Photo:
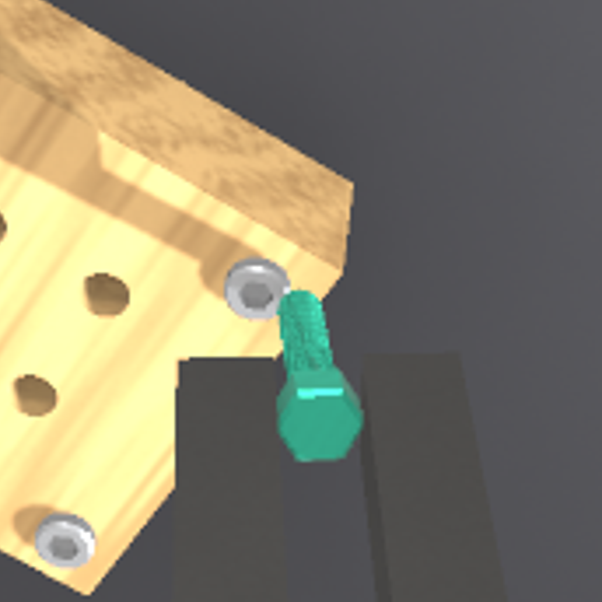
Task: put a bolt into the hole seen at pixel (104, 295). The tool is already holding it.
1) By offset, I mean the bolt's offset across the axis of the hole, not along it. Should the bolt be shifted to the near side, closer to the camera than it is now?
No
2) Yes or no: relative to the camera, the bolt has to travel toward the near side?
No
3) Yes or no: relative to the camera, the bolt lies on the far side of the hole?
No
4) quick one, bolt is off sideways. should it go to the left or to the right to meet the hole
to the left
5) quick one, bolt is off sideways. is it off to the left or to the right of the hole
to the right
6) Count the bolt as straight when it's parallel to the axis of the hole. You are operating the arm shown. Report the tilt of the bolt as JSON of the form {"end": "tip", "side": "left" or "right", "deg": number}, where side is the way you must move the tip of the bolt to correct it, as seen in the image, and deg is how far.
{"end": "tip", "side": "right", "deg": 7.4}
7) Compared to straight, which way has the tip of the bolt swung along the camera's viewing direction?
Away from the camera
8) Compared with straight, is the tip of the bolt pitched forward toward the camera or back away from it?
The tip is pitched back away from the camera.
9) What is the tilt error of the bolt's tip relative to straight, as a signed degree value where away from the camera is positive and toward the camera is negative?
+10.0°
